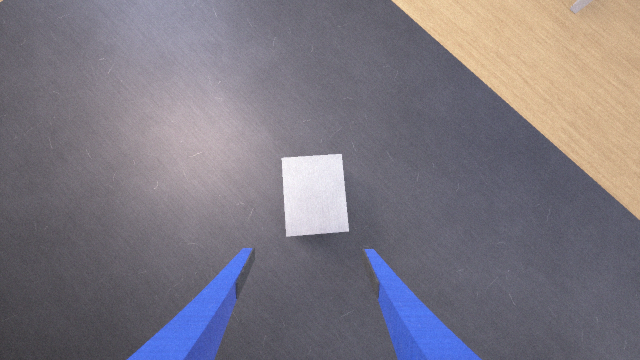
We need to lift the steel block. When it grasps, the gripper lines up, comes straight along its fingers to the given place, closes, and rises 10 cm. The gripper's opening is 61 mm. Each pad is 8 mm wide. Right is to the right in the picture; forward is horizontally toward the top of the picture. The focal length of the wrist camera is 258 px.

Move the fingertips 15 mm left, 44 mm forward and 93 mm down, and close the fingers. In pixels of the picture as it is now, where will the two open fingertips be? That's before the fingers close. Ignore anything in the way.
(260, 193) and (325, 194)

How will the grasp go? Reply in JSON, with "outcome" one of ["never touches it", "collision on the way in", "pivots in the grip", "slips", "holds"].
{"outcome": "collision on the way in"}

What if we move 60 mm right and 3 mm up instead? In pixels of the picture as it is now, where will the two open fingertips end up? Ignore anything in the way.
(361, 253) and (466, 254)

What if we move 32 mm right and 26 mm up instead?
(311, 259) and (438, 260)
